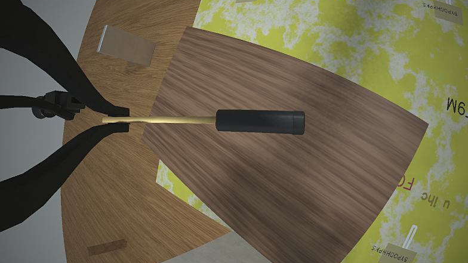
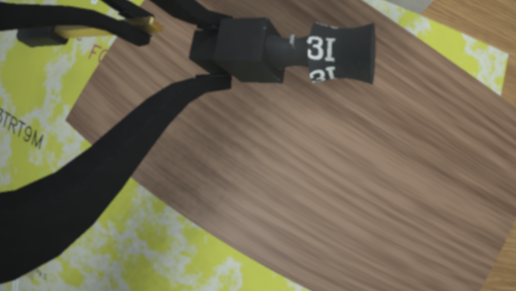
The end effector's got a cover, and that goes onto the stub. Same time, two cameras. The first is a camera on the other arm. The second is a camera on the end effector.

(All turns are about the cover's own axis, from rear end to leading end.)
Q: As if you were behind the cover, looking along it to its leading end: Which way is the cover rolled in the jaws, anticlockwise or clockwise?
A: Clockwise
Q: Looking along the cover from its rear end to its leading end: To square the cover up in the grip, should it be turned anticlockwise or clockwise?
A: Anticlockwise
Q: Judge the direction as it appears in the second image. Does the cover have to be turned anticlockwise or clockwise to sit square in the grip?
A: Anticlockwise
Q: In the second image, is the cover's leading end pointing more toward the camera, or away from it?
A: Away
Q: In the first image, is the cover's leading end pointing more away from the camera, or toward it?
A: Toward
